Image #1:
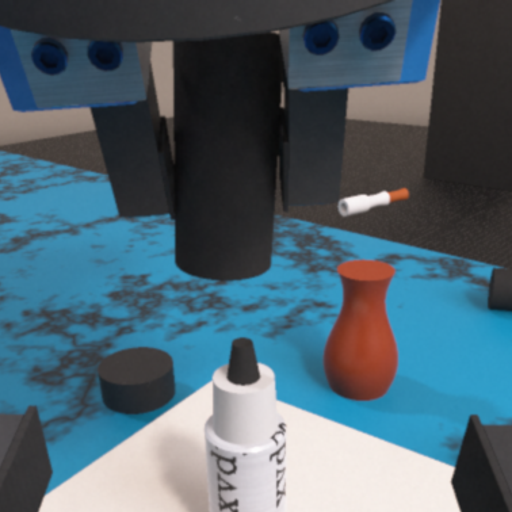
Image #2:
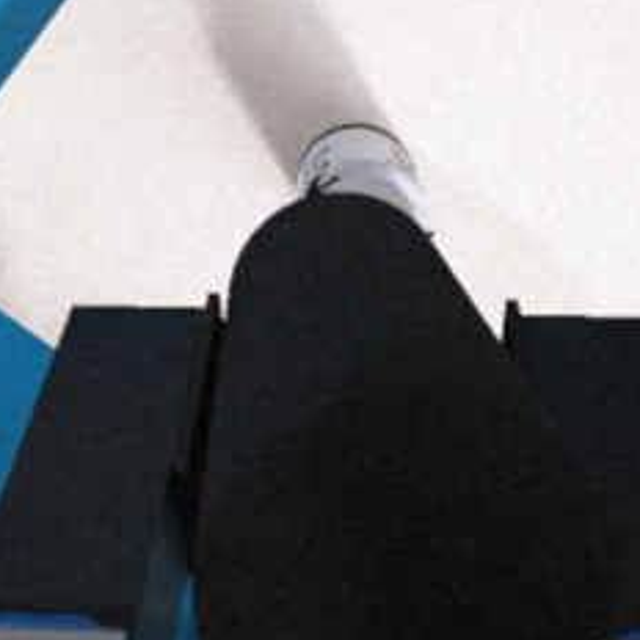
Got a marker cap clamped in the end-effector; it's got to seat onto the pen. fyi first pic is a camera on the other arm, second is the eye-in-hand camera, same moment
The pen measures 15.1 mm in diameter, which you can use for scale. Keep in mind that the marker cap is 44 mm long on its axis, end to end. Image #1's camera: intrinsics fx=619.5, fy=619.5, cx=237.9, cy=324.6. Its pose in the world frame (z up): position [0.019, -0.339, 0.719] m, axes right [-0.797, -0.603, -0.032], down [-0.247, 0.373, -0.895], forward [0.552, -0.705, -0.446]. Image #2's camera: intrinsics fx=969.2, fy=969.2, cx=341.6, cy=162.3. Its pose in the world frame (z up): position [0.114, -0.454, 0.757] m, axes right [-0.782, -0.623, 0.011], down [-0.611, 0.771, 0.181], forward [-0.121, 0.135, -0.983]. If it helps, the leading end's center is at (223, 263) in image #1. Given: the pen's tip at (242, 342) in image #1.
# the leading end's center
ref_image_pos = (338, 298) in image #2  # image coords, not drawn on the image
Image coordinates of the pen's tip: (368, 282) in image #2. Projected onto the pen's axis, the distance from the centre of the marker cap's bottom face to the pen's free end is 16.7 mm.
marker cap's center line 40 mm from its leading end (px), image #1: (228, 53)
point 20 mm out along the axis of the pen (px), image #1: (239, 254)
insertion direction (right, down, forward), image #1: [0.03, 0.89, 0.45]
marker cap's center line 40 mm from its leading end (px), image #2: (398, 546)
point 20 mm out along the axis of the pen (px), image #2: (377, 350)
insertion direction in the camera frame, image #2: [-0.01, -0.18, 0.98]
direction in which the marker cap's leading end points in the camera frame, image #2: [-0.08, -0.17, 0.98]
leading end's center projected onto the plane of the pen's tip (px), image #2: (337, 248)
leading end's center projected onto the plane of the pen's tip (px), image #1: (226, 334)

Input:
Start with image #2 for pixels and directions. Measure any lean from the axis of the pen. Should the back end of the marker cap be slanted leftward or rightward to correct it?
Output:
It should be slanted leftward.

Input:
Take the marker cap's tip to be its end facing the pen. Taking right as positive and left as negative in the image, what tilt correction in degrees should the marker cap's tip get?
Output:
4°

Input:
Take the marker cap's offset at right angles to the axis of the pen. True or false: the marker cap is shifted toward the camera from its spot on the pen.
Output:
True

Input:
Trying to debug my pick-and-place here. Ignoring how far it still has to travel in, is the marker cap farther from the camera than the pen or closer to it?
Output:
Closer

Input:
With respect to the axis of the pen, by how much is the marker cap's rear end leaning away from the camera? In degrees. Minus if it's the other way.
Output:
0

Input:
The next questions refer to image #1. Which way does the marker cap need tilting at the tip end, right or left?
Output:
Right

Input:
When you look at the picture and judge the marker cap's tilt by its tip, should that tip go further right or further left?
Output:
The tip should go further right.

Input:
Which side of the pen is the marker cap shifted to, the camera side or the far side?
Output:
The far side, 3.7 mm.

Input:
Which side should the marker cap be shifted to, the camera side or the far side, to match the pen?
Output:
The camera side, 3.7 mm.
